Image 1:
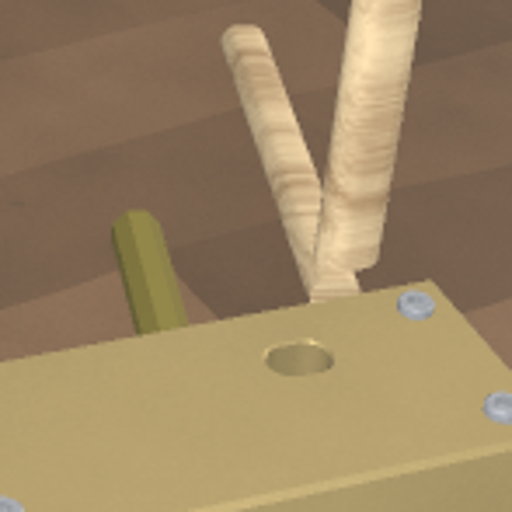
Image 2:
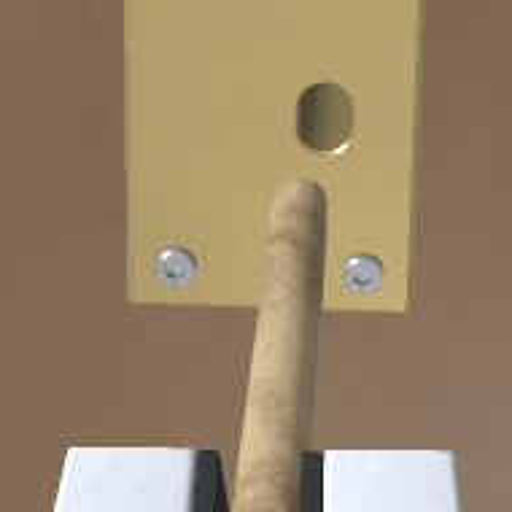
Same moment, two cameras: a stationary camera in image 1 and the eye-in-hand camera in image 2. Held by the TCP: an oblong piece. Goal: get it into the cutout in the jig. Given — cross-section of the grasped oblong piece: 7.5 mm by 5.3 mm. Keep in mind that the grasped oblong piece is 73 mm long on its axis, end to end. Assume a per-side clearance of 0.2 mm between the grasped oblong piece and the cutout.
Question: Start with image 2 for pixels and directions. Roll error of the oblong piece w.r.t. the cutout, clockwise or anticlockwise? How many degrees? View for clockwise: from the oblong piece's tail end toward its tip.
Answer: Anticlockwise, 2 degrees
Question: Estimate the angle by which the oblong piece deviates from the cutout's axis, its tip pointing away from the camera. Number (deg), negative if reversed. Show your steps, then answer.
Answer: If it were straight, the oblong piece would be seen about 29° from end-on
It's seen about 29° from end-on
Its tail end leans 29 - 29 = 0°
So: 0
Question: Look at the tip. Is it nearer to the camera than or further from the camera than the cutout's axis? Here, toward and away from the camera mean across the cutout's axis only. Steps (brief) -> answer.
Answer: Image 2: tip at [300, 212], cutout at [325, 118]
Image 1: tip at [345, 256], cutout at [299, 357]
Let g be the gap along the axis, d the offset away from image 2's camera, and s the offset to the right in image 2
s ≈ -1.6 mm
In image 2 it looks 9.1 mm out along the axis: 0.43 g + 0.9 d + 0.01 s = 9.1
In image 1 it looks 12.0 mm out along the axis: 0.8 g + 0.28 d + 0.53 s = 12.0
Solving: g = 15.0 mm, d = 2.9 mm
So: Further
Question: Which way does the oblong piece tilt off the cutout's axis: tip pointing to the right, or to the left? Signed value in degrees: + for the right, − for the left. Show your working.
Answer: Tip at [300, 212]
30 mm back along its center line: [281, 399]
If it were straight, that would be at [281, 399]
The difference has a component of 0.0 px to the right
At about 12.58 px/mm, that's 0.0 / 12.58 = 0.0 mm
Its tail end leans asin(0.0 / 30) = 0° that way
So: 0
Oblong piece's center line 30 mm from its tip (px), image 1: [383, 22]
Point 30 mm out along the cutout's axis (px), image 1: [332, 139]
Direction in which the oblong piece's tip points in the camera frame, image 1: [-0.04, 0.82, 0.57]
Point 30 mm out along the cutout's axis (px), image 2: [313, 269]
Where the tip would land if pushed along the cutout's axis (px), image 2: [307, 142]
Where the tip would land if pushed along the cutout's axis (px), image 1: [328, 362]
